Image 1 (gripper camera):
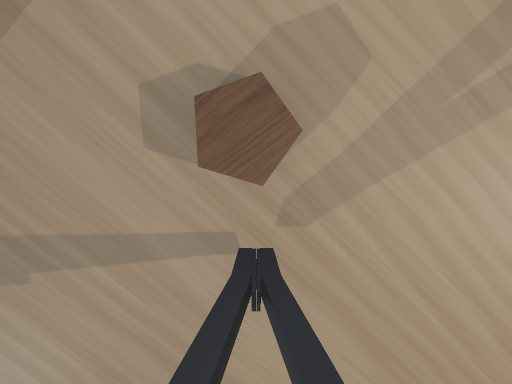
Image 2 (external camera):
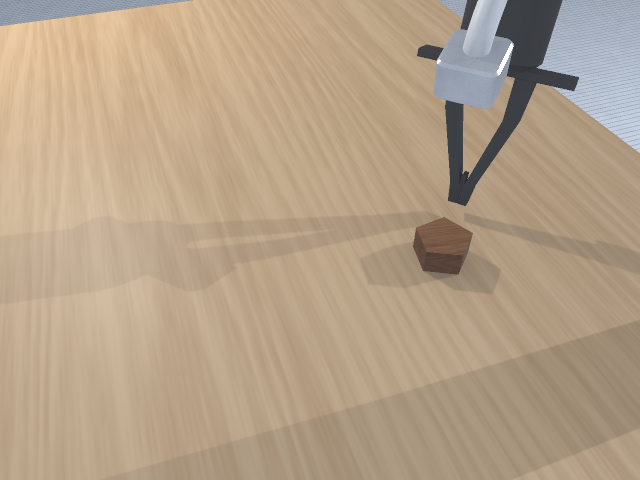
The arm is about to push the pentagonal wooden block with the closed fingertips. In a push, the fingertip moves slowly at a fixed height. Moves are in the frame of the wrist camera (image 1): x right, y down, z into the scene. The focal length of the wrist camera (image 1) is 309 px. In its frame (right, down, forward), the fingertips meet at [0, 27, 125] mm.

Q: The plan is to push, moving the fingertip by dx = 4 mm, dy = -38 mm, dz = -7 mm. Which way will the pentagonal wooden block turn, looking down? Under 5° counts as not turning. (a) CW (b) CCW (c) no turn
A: b

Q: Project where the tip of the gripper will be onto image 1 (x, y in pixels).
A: [265, 163]

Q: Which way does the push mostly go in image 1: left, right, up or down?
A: up
